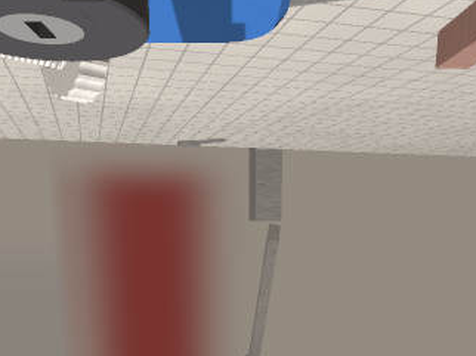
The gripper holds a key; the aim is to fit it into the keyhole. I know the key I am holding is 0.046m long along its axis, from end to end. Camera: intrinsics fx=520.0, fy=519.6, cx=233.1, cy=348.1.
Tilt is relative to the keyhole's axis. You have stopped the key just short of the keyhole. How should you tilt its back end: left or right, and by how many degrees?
Right, 8°
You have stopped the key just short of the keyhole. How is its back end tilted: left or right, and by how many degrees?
Left, 8°
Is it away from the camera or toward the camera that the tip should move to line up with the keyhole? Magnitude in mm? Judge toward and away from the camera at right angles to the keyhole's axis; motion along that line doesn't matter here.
toward, 16.4 mm
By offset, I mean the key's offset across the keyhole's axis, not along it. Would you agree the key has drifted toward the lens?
No
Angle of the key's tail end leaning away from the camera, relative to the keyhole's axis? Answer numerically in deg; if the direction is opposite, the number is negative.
+1
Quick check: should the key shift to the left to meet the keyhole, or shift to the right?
It should shift to the left.
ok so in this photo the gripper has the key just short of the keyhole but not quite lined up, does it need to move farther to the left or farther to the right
farther to the left
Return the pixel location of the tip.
(274,224)
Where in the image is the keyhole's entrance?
(40,29)
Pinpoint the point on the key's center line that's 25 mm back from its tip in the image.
(255,345)
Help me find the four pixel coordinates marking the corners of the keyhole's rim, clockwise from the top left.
(22,21), (41,21), (57,38), (40,38)
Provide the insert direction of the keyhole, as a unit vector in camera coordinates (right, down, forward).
[0.00, -0.97, -0.23]
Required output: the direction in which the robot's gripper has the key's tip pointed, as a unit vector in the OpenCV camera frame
[0.14, -0.96, -0.24]
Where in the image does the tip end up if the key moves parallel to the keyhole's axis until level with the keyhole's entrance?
(277,69)
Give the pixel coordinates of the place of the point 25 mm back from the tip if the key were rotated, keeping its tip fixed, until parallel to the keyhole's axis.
(272,347)
